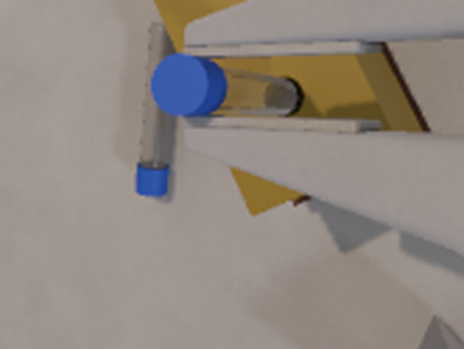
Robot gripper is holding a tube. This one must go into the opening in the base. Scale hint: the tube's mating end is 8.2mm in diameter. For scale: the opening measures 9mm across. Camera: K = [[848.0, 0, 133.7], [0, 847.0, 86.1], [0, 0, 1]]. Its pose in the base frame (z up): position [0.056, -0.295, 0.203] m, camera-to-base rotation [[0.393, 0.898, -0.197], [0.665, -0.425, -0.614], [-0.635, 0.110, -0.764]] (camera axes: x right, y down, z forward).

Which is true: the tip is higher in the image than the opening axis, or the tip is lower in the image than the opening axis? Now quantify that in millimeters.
0 mm

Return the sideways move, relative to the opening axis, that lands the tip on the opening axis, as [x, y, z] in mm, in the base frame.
[-0.4, -0.7, 0.2]

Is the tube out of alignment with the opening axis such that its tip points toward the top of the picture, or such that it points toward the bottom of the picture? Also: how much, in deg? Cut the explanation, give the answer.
3° down

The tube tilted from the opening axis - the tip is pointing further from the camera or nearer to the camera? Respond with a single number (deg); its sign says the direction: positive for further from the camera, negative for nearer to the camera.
-1

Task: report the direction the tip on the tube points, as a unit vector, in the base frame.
[0.05, -0.26, -0.96]

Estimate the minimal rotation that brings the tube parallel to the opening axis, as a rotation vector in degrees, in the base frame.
[1, 3, -1]
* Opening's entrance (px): (283, 96)
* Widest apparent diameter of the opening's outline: 41 px
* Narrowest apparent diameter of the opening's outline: 40 px
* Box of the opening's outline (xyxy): [264, 76, 304, 117]
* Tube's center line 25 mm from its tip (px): (238, 91)
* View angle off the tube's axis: 18°
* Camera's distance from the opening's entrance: 18.8 cm
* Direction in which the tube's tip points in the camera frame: [0.46, 0.05, 0.89]
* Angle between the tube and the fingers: 73°
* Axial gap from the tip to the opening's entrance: 6 mm
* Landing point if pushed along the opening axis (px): (287, 96)
